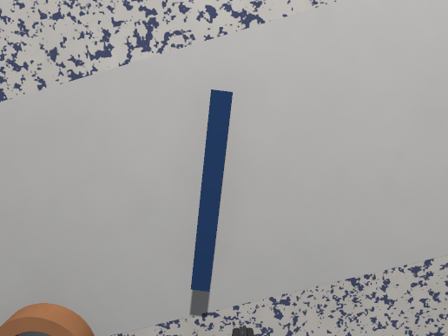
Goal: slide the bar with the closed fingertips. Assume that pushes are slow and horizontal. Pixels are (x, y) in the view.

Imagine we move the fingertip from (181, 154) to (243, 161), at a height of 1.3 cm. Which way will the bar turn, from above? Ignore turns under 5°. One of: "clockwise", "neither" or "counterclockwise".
clockwise
